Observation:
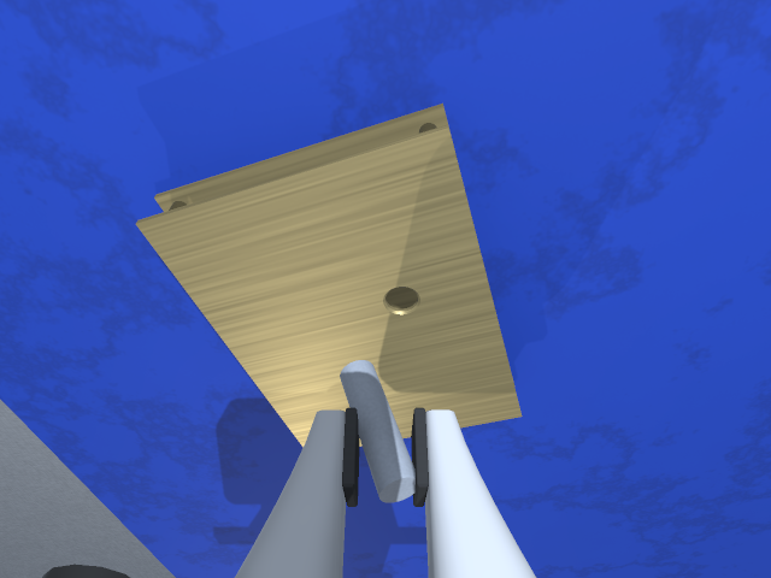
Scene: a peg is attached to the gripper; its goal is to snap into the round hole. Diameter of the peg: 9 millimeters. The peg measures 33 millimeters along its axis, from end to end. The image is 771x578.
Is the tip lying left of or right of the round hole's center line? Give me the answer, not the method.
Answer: Left
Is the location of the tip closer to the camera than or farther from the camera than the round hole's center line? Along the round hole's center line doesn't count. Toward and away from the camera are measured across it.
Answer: Closer
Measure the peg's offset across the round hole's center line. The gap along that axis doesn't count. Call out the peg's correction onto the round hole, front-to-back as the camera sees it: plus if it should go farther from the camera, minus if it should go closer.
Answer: +3 mm
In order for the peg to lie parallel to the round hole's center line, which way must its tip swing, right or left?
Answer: Right
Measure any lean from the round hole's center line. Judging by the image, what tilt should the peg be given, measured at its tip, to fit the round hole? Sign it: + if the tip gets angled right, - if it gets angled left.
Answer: 18°
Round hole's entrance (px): (401, 300)
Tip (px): (357, 372)
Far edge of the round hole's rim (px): (401, 313)
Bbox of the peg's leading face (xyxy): [339, 360, 374, 384]
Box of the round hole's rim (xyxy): [385, 288, 418, 312]
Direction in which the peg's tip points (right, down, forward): [-0.31, -0.61, 0.73]
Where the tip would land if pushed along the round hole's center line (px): (361, 293)
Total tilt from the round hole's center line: 18°
